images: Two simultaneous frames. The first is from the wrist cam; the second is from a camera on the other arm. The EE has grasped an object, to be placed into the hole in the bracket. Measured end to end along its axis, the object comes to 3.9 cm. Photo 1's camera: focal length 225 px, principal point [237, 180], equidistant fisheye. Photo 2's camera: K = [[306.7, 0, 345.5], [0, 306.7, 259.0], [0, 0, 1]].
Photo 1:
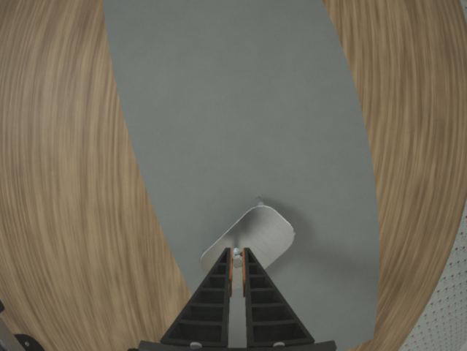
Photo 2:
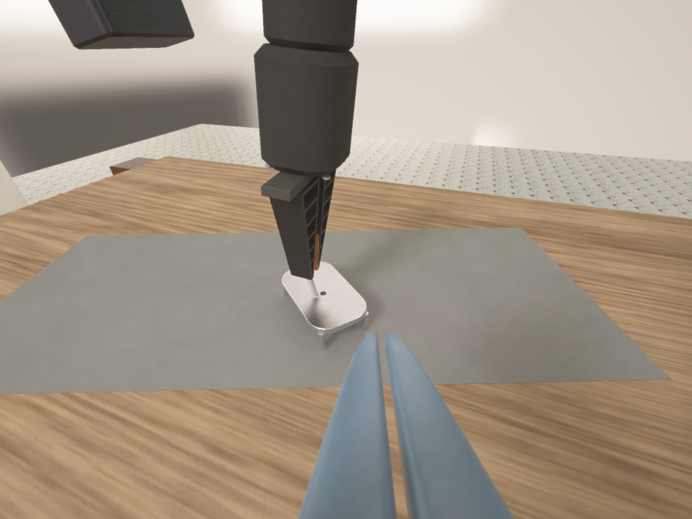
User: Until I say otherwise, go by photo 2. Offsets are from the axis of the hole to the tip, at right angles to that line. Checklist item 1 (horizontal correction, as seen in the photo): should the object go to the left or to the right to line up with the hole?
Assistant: Right
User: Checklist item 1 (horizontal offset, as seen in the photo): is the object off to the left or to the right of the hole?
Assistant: Left
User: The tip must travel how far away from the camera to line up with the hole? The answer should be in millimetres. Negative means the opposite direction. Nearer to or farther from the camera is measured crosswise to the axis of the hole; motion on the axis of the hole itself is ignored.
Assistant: +3.8
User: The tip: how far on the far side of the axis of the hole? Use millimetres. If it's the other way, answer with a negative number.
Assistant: -3.8
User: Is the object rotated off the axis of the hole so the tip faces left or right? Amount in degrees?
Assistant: right, 14 degrees
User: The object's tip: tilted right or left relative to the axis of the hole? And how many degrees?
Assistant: right, 14 degrees
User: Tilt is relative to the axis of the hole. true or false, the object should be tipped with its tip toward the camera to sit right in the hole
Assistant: false
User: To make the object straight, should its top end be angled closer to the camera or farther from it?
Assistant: It should be angled closer to the camera.
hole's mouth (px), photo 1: [242, 254]
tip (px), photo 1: [236, 250]
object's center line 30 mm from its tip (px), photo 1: [237, 259]
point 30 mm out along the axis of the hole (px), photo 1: [243, 272]
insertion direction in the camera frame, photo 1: [0.00, -0.19, 0.98]
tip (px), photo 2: [316, 296]
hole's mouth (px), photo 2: [323, 293]
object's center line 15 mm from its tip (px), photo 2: [310, 282]
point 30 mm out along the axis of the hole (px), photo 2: [321, 265]
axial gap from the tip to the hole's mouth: 0.7 mm
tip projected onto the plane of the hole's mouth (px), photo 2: [316, 296]
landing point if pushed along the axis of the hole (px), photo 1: [236, 250]
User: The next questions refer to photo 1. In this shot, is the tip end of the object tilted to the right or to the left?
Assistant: It's tilted to the left.
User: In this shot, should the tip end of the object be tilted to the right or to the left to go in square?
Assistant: It should be tilted to the right.
